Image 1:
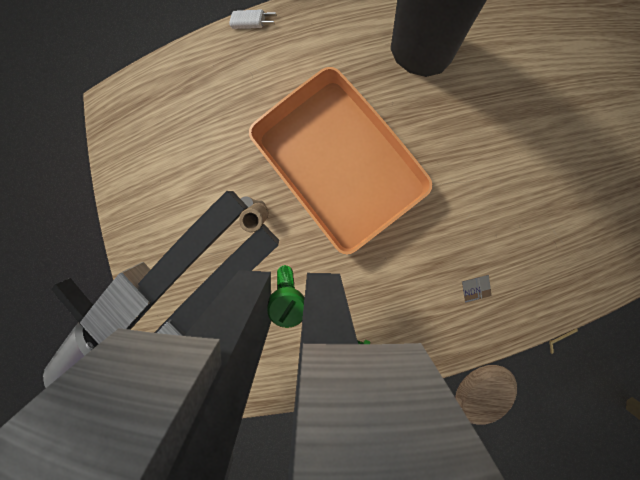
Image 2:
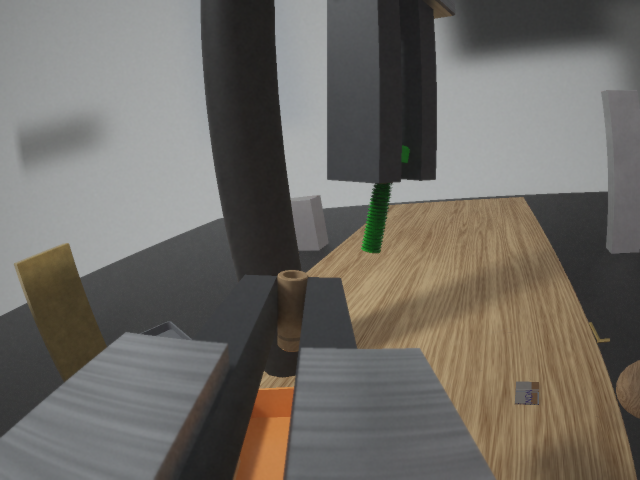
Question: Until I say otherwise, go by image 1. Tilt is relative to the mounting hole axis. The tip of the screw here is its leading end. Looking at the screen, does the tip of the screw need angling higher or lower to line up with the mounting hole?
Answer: Lower
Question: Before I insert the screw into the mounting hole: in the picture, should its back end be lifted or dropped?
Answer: Lifted
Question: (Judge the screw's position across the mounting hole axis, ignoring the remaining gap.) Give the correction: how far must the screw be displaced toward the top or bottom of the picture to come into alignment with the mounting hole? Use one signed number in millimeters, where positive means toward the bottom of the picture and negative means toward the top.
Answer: -24 mm
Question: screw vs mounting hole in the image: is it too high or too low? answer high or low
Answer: low
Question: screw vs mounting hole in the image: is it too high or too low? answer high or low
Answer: low
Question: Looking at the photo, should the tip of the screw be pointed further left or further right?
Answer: It should be pointed further right.
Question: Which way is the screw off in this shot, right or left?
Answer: It's off to the right.
